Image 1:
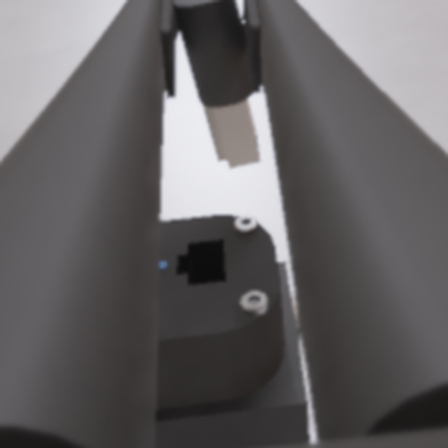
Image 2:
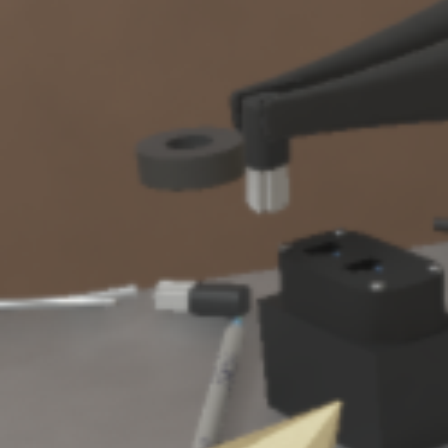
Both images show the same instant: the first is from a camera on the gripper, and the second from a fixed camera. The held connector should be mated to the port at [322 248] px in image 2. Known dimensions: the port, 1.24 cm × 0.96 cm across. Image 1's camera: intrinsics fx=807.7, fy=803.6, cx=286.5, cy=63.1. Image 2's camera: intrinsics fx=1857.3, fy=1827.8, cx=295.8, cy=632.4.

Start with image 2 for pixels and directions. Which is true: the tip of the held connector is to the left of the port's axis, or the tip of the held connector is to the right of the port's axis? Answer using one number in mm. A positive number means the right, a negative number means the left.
-16.6
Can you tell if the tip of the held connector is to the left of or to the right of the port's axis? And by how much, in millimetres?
16.6 mm left
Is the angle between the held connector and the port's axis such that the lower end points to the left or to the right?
Left
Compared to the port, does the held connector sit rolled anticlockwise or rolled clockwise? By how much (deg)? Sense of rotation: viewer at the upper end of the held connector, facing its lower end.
0.0°
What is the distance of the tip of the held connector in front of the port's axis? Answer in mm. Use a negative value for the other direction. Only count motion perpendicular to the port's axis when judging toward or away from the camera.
-0.8
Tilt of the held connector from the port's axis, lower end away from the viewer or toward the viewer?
Away
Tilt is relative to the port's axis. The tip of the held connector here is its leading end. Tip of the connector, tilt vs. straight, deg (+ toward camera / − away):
-7.2°
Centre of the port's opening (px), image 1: (206, 261)
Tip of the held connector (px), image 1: (243, 150)
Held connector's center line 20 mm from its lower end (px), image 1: (221, 66)
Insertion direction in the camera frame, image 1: [0.05, 0.88, 0.48]
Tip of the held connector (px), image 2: (268, 205)
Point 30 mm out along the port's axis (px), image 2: (315, 161)
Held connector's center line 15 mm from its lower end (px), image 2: (267, 163)
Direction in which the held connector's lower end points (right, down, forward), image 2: [0.02, 0.79, 0.61]
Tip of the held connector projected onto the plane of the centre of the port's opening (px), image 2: (272, 251)
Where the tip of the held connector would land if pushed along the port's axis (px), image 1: (249, 212)
